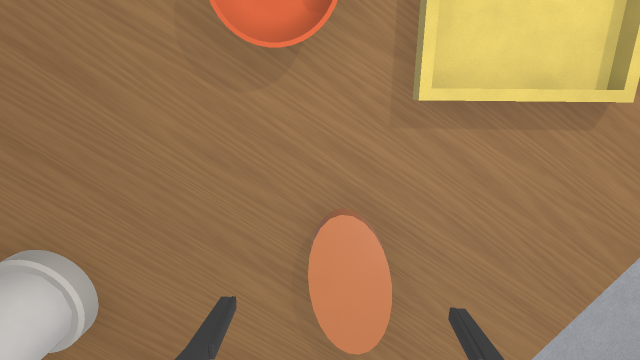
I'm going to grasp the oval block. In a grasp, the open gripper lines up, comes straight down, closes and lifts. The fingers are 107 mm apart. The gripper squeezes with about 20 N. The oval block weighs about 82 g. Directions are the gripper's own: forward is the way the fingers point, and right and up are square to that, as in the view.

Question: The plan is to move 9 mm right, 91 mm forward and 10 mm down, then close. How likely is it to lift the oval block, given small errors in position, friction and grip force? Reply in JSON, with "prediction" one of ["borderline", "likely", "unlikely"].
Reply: {"prediction": "likely"}

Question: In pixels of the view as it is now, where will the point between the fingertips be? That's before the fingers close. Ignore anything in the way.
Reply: (349, 245)
